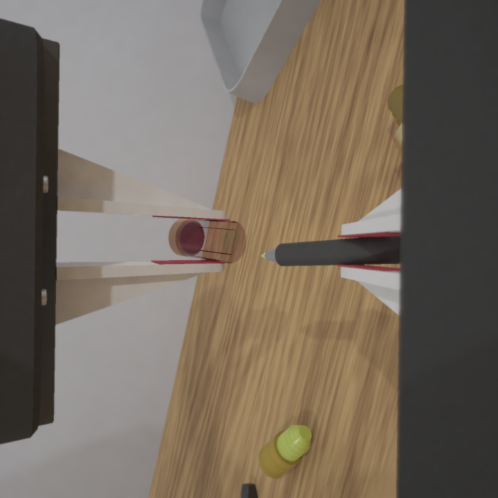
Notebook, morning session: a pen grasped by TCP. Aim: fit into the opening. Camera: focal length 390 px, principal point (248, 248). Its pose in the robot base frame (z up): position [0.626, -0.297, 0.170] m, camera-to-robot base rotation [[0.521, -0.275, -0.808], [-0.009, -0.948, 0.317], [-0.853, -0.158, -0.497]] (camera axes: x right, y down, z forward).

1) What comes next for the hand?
Tilt the pen's back end 7 degrees toward the bottom of the picture and 5 degrees further from the camera, pivoting on its leading end. Move the pen 4 mm toward the top of the picture and 8 mm nearer to the camera. Then guide it straight in.
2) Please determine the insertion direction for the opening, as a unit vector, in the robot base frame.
[-0.89, 0.30, 0.34]
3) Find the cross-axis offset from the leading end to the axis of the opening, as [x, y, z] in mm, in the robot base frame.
[3.8, 2.8, 7.6]
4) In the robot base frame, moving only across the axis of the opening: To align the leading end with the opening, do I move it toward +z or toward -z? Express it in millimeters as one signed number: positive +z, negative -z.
8
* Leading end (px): (261, 255)
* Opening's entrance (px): (232, 242)
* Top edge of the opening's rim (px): (233, 229)
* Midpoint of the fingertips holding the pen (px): (349, 251)
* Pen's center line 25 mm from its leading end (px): (309, 253)
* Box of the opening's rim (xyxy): [223, 229, 241, 255]
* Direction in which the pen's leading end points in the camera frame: [-0.70, 0.05, 0.71]
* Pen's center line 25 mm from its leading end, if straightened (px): (312, 262)
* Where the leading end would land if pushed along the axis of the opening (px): (243, 253)
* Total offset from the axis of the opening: 9 mm
